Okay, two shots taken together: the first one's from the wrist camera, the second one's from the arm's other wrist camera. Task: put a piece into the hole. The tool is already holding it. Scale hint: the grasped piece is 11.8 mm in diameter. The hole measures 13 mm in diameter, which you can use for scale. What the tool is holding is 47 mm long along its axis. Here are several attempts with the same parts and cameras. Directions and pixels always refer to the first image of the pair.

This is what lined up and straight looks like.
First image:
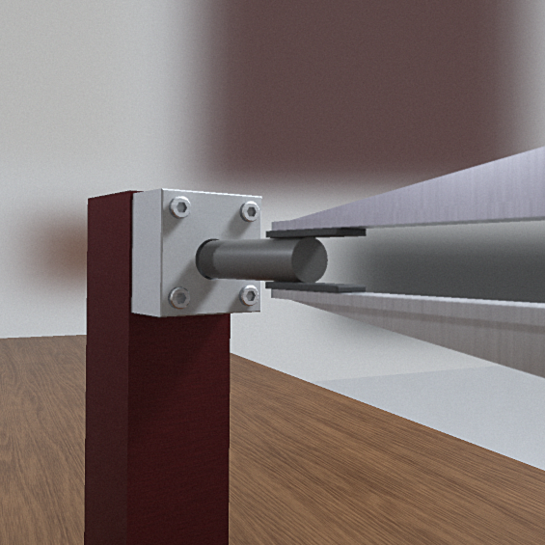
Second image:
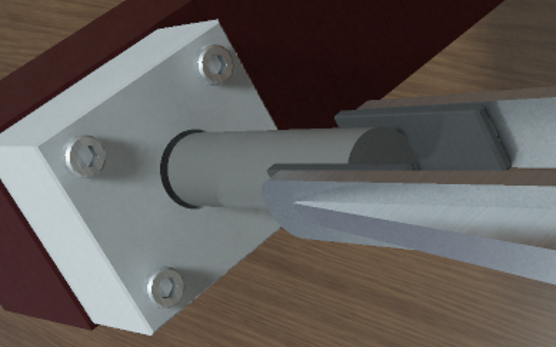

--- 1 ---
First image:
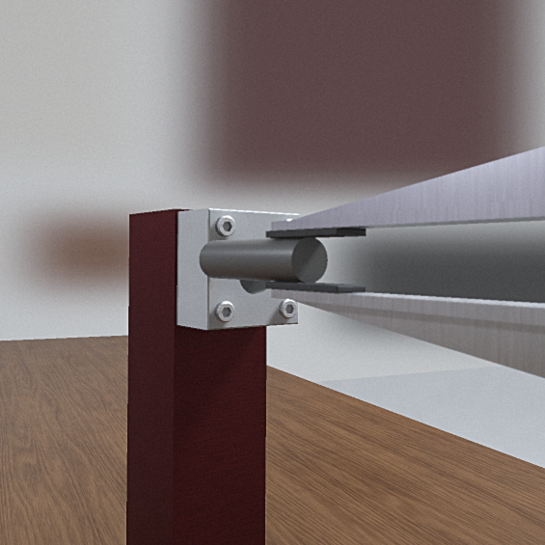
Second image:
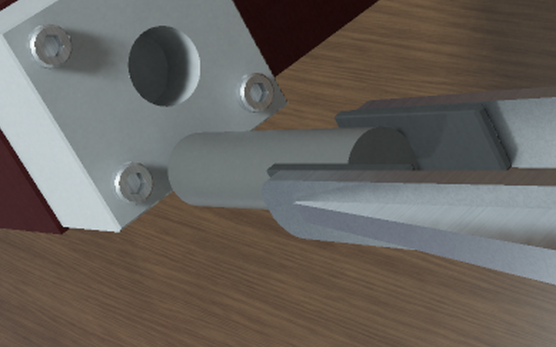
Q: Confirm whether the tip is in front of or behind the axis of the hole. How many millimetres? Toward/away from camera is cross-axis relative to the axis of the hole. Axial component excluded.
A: In front, 17 mm
